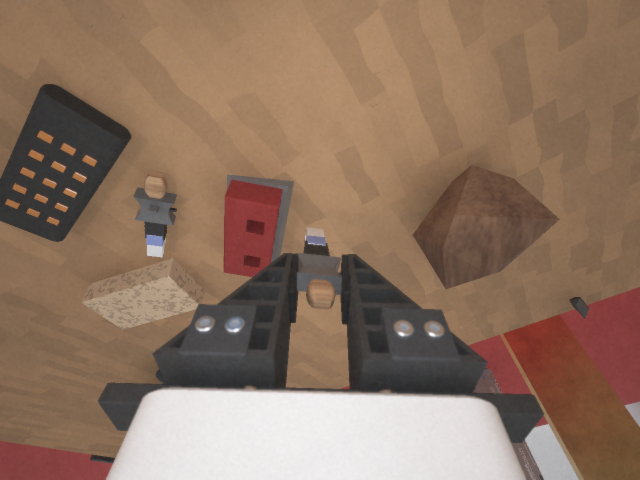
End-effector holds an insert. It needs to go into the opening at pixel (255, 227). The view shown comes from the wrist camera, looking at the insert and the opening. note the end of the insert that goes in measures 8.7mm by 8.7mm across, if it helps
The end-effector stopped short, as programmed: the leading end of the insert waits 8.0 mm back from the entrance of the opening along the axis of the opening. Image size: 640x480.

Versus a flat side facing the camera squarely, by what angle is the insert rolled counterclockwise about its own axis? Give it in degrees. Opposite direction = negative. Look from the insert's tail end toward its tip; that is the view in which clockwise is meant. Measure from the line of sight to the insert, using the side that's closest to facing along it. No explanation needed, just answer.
-15
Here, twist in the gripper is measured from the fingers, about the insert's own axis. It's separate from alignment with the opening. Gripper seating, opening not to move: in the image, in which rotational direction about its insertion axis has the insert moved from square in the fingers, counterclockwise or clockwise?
Clockwise
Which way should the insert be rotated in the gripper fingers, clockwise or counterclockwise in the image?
Counterclockwise
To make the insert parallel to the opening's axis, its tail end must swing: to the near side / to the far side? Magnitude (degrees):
Far side, 18 deg
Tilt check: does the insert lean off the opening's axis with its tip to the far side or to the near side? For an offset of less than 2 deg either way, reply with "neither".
Far side
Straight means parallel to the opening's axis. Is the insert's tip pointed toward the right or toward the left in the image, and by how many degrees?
Toward the left, 3°
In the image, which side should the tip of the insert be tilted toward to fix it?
Right
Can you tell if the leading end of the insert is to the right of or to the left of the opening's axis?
Right
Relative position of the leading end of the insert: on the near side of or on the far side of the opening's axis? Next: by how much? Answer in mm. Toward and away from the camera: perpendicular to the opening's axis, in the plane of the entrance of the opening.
Near side, 9.5 mm
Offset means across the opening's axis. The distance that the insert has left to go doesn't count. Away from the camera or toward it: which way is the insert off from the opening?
toward
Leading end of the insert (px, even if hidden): (313, 235)
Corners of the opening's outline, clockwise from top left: (247, 219), (264, 222), (263, 235), (246, 232)
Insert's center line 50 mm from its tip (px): (320, 291)
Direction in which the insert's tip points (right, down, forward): [-0.05, -0.45, 0.89]
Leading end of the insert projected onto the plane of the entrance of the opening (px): (314, 225)
